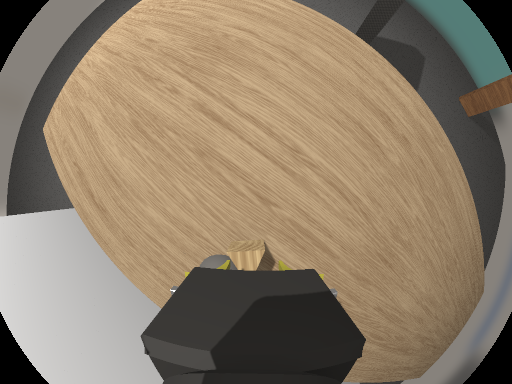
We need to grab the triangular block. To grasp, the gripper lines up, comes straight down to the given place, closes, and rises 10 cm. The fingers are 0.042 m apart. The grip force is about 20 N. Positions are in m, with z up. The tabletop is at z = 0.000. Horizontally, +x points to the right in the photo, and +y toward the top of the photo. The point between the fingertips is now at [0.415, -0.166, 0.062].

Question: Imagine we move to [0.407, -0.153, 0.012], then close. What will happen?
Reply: The fingers miss it, and close on air.
